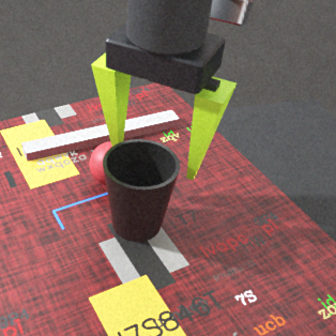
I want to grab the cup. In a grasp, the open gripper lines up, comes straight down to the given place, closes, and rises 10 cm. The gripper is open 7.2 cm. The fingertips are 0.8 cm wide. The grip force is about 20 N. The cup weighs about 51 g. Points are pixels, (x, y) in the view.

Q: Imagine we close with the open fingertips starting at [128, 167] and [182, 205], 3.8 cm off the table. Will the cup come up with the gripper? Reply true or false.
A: true
